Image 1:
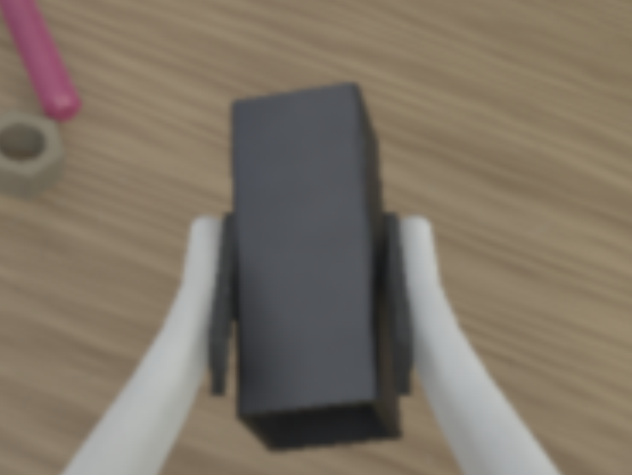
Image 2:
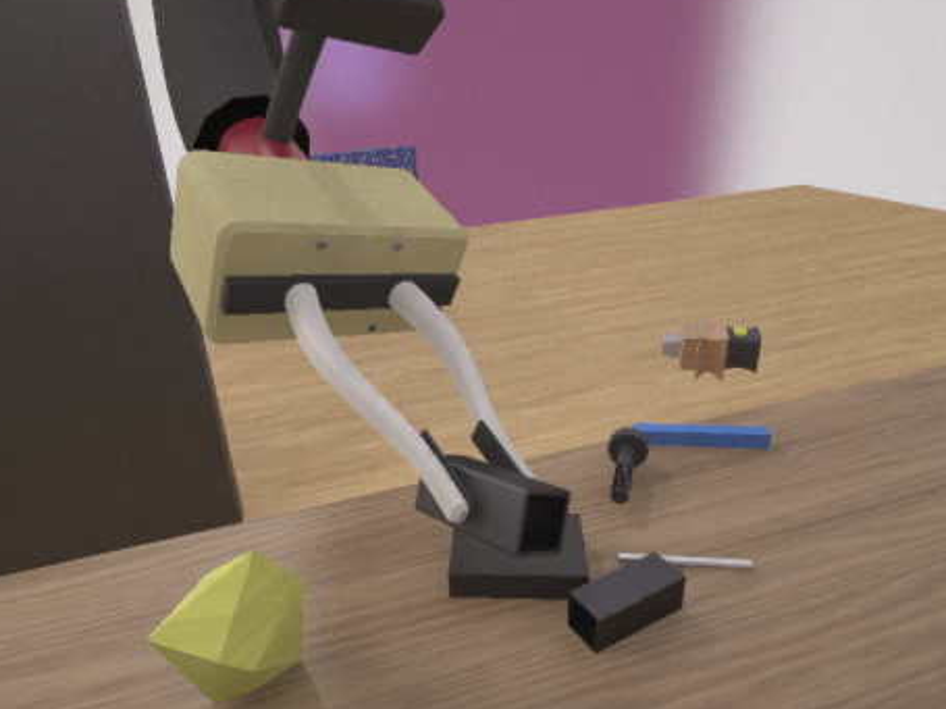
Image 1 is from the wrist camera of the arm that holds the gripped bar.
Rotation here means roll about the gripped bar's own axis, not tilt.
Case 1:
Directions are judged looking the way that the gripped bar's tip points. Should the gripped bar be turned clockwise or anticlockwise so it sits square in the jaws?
Clockwise

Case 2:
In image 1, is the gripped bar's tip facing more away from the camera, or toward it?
Away

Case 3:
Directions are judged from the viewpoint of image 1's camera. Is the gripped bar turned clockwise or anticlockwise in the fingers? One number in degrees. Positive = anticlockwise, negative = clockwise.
+12.5

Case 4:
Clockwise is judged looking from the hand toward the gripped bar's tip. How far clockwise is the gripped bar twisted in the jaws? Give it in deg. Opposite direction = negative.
-12.5

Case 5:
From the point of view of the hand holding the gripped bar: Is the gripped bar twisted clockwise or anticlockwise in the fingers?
Anticlockwise

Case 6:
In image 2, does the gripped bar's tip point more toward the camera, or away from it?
Toward
